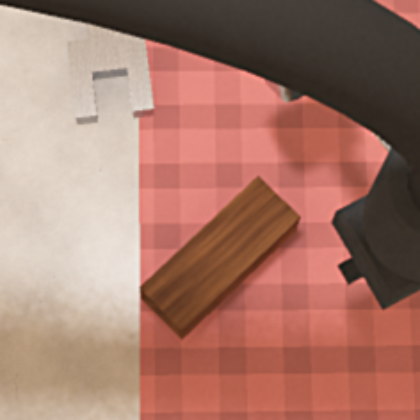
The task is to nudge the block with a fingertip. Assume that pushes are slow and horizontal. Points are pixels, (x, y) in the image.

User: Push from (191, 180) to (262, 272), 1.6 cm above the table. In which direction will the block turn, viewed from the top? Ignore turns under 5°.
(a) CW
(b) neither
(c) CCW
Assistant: a
